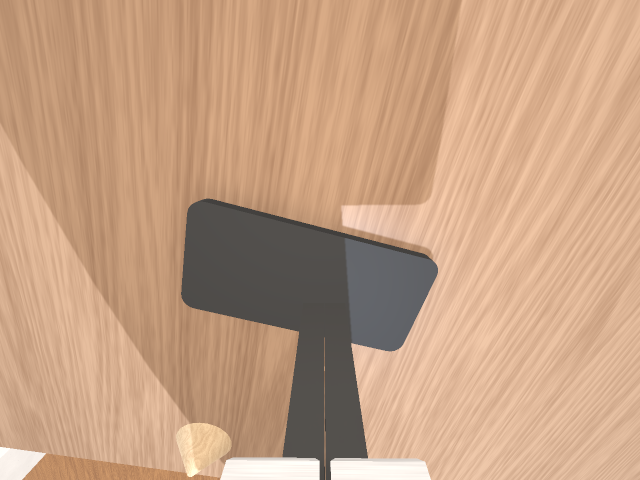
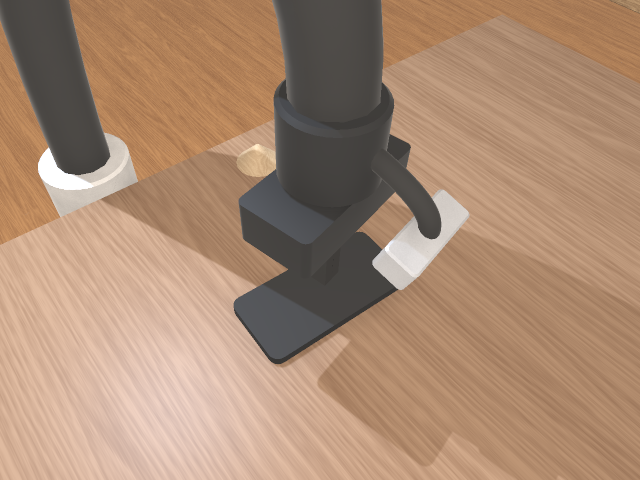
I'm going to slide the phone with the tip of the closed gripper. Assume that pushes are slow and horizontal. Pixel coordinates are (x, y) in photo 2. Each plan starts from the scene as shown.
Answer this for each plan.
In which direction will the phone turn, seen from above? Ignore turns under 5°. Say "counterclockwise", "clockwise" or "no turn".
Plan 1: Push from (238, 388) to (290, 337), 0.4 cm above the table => no turn
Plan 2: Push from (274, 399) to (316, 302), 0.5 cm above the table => clockwise
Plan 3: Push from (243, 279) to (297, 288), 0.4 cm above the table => counterclockwise
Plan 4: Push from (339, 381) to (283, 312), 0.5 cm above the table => clockwise
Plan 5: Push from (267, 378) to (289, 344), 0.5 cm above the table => no turn
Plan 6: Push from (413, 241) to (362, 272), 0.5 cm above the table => no turn
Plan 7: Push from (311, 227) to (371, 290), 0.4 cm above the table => clockwise
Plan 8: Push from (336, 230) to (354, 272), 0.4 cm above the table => clockwise
